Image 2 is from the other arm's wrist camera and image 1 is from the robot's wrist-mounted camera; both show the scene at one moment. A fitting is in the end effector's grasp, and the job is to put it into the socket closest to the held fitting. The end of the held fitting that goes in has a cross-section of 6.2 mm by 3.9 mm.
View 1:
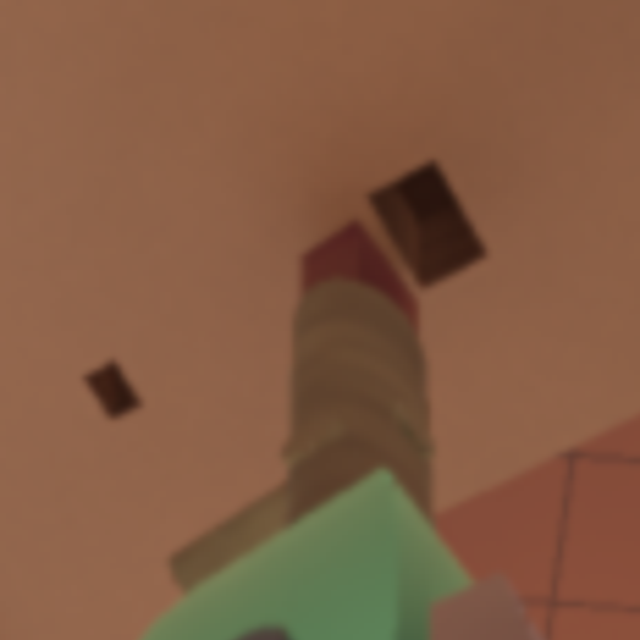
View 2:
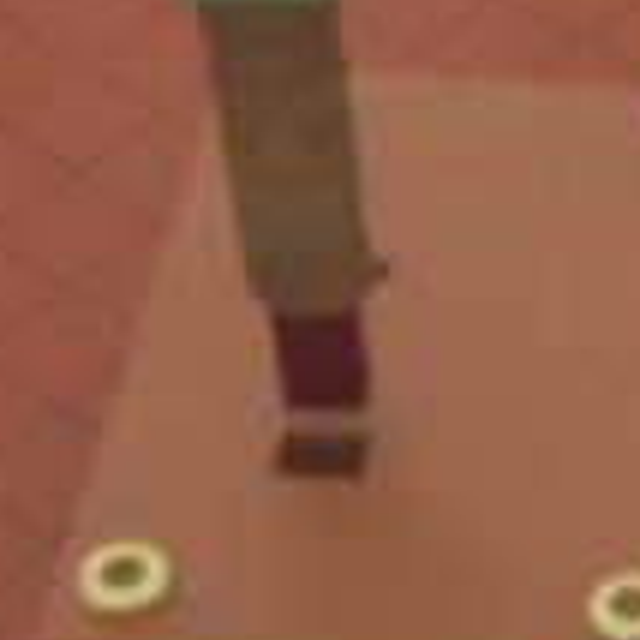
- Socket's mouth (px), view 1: (428, 225)
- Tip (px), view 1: (359, 275)
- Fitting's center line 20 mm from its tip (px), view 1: (360, 418)
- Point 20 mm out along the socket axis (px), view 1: (436, 364)
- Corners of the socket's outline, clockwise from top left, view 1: (365, 195), (435, 158), (489, 256), (421, 291)
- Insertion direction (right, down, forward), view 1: [0.03, -0.53, 0.84]
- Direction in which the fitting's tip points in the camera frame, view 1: [0.03, -0.53, 0.85]
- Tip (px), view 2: (328, 393)
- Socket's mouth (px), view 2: (320, 456)
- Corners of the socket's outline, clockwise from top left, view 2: (281, 432), (370, 438), (360, 480), (270, 474)
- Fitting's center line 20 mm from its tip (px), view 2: (296, 190)
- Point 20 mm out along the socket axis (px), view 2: (286, 256)
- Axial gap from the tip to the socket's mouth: 2.3 mm
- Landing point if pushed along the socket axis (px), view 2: (332, 415)
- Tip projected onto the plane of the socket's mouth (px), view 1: (359, 260)
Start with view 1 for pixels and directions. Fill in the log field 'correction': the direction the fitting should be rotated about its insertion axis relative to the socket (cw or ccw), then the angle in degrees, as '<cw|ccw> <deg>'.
cw 6.2
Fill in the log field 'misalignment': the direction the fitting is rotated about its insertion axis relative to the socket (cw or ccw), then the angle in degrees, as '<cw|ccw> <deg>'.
ccw 6.2
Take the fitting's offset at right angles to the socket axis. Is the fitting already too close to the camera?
No
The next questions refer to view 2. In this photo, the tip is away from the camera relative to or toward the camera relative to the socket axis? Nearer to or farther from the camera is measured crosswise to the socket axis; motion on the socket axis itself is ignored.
Away
